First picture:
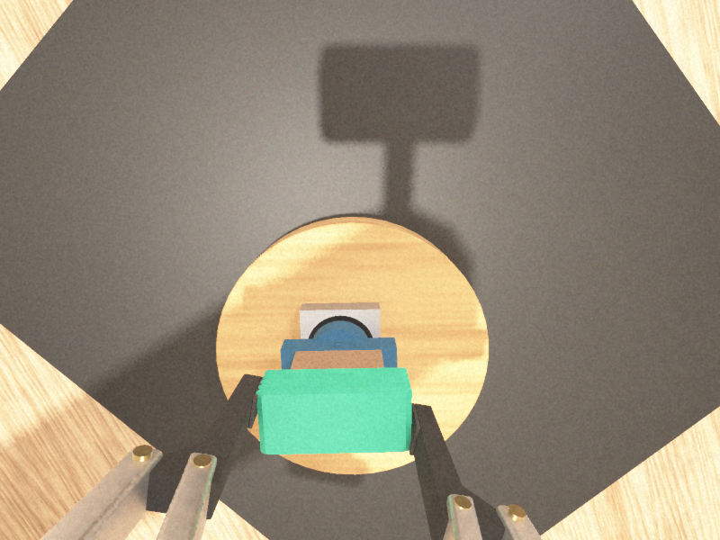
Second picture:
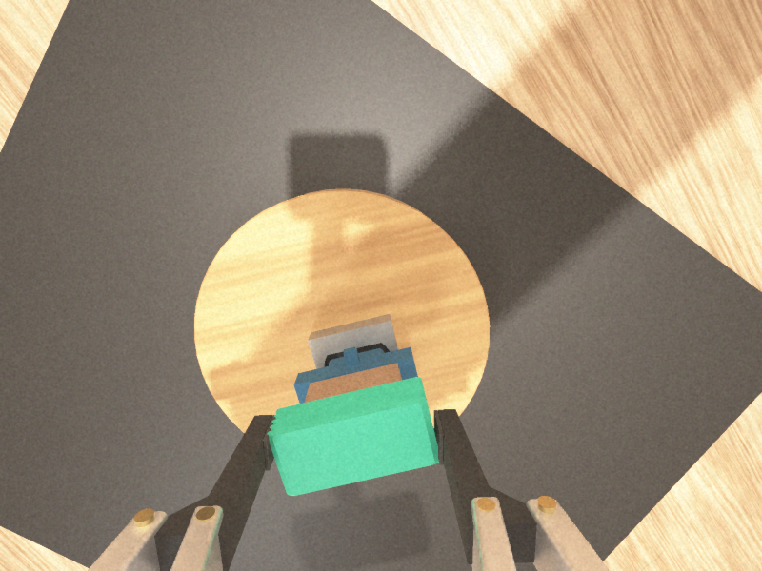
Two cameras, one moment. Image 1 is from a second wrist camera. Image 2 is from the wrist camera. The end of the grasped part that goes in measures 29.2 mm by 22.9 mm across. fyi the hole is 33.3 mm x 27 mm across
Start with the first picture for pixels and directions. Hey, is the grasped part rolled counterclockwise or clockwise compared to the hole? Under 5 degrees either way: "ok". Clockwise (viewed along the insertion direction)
ok
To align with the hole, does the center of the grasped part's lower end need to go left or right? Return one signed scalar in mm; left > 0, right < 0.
-0.1
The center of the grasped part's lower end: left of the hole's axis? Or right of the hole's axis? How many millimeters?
Left, 0.1 mm
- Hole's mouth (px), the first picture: (340, 347)
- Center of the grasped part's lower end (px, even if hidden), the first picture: (340, 347)
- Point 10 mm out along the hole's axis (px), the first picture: (340, 356)
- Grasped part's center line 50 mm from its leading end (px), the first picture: (336, 402)
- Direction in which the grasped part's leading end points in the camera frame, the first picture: [-0.01, -0.24, 0.97]
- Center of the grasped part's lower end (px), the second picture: (359, 369)
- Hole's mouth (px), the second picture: (359, 369)
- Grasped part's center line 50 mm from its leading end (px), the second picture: (356, 427)
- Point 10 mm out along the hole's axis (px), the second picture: (358, 378)
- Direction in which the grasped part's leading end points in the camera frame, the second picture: [-0.02, -0.24, 0.97]
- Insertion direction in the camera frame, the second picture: [-0.02, -0.24, 0.97]
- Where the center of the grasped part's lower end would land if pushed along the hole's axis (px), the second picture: (359, 368)
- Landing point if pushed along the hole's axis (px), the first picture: (340, 347)
